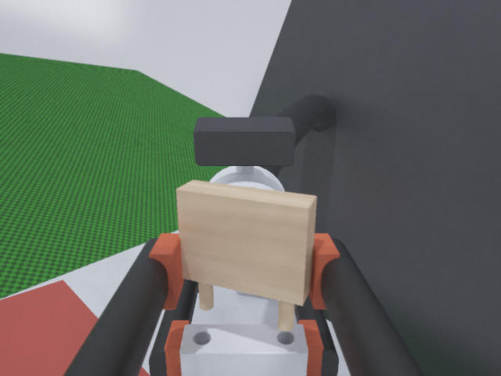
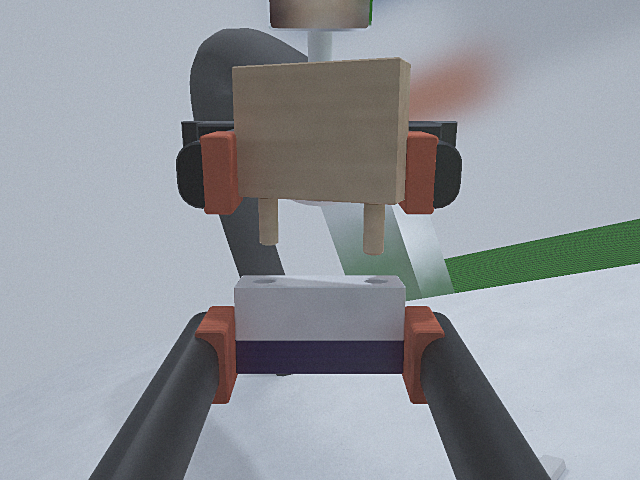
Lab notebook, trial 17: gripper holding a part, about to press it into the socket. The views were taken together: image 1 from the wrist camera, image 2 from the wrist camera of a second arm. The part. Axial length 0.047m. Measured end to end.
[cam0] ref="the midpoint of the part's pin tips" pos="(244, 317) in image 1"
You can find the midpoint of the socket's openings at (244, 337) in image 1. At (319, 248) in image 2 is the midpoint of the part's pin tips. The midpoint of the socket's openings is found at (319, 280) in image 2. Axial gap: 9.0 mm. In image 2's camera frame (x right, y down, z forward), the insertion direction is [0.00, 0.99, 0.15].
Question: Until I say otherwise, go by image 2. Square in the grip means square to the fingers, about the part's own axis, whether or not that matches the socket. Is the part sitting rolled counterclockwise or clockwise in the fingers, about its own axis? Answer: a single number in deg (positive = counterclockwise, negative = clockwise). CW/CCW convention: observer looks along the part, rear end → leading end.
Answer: -22.5

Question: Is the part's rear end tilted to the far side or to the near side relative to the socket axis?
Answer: near side

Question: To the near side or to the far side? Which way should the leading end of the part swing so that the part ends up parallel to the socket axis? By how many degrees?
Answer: 4.1° to the near side

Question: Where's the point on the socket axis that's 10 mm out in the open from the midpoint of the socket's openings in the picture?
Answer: (319, 244)

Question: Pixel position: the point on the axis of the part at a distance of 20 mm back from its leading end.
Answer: (319, 173)

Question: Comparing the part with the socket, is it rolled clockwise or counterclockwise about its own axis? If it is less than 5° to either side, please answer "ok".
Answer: clockwise

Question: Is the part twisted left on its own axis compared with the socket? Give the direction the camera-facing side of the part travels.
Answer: yes

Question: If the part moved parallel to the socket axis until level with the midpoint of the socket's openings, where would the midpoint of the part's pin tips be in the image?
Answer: (319, 280)

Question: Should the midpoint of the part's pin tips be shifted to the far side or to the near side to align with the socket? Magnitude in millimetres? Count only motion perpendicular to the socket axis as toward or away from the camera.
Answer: 0.4 mm to the far side

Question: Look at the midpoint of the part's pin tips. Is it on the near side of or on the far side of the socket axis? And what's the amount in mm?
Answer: 0.4 mm to the near side

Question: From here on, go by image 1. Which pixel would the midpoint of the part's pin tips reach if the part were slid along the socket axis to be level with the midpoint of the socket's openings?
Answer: (244, 336)

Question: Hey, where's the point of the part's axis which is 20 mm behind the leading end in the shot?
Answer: (244, 267)

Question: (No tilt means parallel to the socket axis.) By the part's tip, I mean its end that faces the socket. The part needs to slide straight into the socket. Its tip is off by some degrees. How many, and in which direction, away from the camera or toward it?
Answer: 4.1 degrees, toward the camera.

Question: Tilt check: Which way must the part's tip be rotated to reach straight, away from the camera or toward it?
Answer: The tip must be rotated 4.1° away from the camera.
